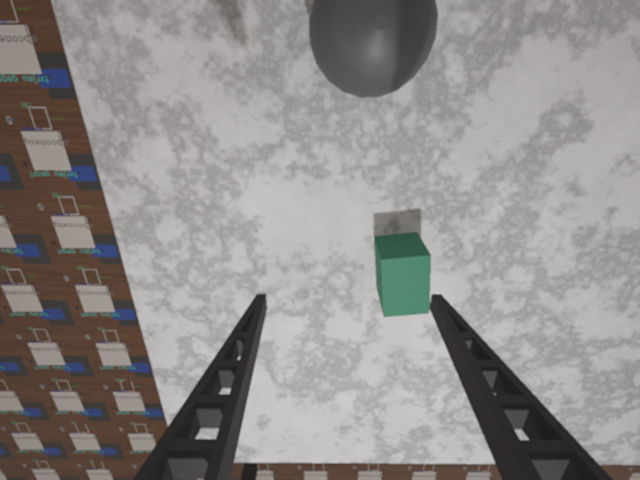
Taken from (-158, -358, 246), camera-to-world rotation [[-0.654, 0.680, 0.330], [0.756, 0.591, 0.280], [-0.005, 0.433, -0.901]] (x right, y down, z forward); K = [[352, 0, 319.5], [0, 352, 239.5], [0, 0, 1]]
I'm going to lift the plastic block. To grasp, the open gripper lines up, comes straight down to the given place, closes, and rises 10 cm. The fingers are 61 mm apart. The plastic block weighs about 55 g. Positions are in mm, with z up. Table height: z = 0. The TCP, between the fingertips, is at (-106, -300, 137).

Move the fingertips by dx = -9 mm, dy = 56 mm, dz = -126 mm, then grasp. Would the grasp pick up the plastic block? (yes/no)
no

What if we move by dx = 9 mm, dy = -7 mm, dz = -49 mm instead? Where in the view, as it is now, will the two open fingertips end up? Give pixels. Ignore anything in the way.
(259, 247) and (380, 247)

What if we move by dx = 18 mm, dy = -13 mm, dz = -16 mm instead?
(221, 288) and (366, 288)
